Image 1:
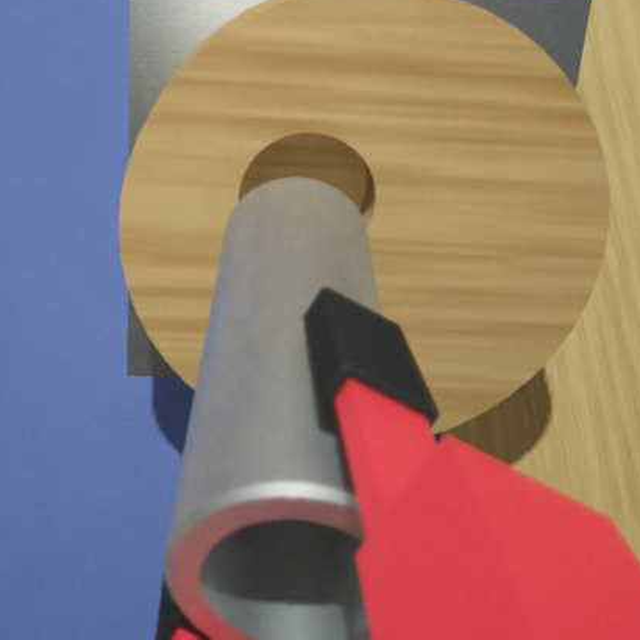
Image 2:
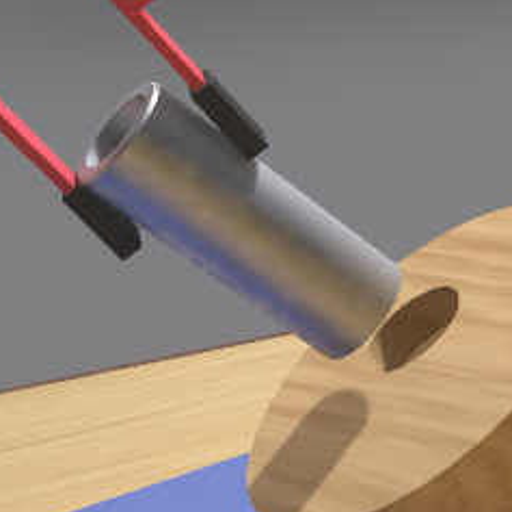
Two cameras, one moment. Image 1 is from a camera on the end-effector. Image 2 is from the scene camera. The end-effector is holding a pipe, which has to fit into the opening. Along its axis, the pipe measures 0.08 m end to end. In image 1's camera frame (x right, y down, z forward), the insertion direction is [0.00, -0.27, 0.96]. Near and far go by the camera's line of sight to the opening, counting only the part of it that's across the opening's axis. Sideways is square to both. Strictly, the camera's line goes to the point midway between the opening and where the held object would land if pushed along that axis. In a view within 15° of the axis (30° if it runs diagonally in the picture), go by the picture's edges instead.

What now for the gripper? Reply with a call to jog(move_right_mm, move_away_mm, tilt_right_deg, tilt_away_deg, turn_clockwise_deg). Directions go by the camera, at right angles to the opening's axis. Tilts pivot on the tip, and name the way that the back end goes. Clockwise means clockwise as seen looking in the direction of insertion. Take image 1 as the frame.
jog(4.9, -4.5, 7, -8, 0)
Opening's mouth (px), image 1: [307, 199]
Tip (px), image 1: [295, 242]
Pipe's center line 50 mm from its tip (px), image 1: [294, 403]
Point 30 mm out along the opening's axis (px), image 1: [321, 246]
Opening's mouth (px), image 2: [412, 329]
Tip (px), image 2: [362, 311]
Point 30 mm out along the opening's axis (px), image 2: [341, 253]
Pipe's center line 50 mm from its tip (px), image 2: [213, 202]
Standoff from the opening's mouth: 0.0130 m
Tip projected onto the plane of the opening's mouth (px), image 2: [393, 343]
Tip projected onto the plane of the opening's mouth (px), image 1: [291, 221]

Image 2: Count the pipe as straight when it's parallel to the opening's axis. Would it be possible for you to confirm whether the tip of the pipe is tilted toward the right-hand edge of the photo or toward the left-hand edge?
It is tilted toward the right-hand edge.

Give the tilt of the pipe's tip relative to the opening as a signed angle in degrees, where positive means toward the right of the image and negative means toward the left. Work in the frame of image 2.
+10°
